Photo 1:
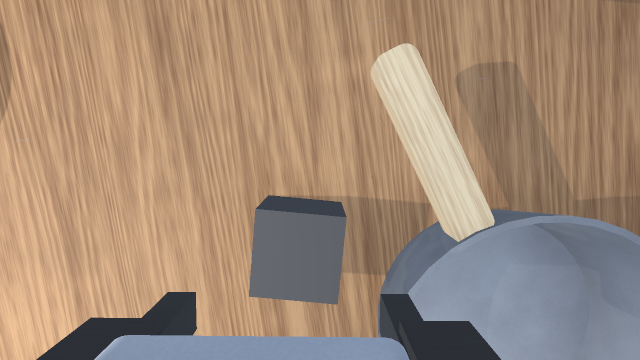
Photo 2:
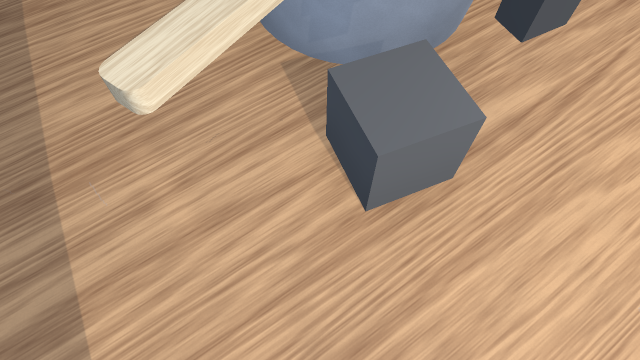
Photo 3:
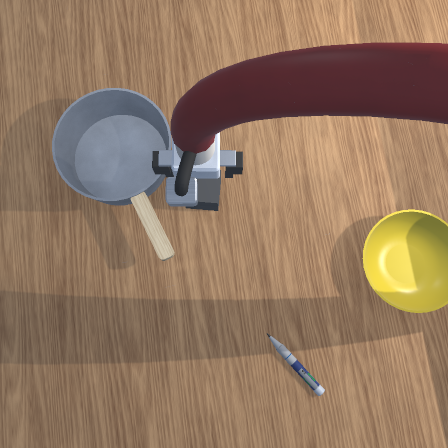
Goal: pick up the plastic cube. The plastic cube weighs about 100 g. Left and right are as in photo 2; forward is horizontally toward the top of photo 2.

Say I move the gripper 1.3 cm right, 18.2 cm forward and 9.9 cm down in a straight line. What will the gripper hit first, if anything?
The pan
